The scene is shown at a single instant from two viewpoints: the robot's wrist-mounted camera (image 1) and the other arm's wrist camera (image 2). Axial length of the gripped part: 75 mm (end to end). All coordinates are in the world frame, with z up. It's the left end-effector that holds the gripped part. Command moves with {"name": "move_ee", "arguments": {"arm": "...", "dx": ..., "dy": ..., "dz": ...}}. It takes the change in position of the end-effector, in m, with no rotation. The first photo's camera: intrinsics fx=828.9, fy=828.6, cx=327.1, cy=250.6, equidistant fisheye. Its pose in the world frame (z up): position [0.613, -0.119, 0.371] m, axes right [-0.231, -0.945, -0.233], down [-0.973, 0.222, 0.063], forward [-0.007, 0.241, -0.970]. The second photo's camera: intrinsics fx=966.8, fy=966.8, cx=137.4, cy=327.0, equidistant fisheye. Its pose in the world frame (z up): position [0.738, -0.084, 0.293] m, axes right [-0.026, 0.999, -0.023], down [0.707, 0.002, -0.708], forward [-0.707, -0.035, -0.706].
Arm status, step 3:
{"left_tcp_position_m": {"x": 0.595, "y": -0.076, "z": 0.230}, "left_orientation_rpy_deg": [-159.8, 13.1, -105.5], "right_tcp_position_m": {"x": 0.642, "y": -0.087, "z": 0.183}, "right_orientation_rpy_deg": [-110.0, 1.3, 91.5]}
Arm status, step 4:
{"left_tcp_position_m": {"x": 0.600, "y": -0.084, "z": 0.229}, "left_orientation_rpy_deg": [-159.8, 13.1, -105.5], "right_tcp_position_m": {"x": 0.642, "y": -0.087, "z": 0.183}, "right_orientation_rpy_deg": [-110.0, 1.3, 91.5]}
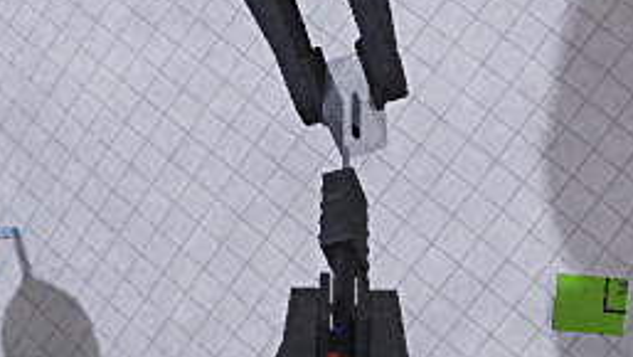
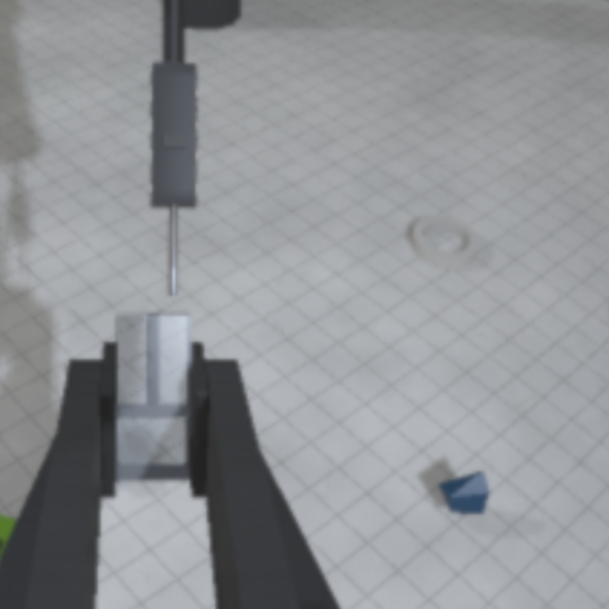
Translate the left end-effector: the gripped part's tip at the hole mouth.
{"name": "move_ee", "arguments": {"arm": "left", "dx": 0.003, "dy": -0.003, "dz": 0.000}}

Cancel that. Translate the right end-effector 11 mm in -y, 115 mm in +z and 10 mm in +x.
{"name": "move_ee", "arguments": {"arm": "right", "dx": 0.010, "dy": -0.011, "dz": 0.115}}
